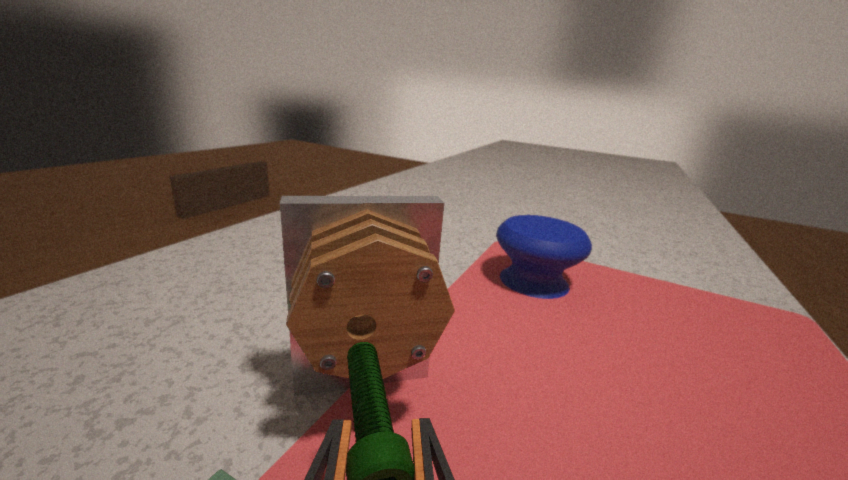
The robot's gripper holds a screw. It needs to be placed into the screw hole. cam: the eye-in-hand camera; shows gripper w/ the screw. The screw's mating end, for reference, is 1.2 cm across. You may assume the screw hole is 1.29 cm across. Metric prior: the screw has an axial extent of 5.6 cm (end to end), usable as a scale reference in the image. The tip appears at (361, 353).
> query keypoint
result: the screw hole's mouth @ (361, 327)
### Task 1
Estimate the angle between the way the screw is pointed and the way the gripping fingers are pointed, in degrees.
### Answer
11.3
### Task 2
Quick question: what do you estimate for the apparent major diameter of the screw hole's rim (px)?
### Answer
30
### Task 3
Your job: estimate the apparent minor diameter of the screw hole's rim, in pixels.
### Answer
24
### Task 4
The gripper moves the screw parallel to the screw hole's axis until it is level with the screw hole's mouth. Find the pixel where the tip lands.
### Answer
(358, 331)
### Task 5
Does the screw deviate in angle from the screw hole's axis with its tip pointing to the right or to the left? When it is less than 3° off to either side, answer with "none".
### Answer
none
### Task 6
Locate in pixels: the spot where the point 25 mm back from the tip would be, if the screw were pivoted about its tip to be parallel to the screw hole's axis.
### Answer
(369, 401)
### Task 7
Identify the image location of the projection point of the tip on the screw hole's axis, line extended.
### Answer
(365, 348)
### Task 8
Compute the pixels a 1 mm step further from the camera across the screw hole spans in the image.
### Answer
1.9
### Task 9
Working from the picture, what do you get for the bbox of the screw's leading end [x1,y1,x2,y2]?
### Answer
[347, 341, 376, 364]
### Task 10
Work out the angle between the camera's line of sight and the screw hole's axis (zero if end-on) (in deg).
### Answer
35.9
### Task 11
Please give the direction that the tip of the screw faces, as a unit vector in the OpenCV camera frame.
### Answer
[-0.25, -0.38, 0.89]
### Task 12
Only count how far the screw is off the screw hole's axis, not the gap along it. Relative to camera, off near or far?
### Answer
Far
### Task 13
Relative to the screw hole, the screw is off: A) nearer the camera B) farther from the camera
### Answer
B
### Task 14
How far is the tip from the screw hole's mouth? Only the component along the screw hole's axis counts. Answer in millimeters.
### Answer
15 mm
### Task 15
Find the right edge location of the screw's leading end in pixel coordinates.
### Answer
(376, 350)
